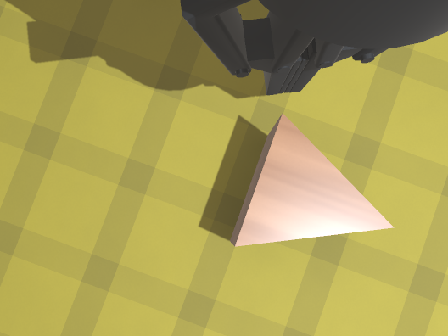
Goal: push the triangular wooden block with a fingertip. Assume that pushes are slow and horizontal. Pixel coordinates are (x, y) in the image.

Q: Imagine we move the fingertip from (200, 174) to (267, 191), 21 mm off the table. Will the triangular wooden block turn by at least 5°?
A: No
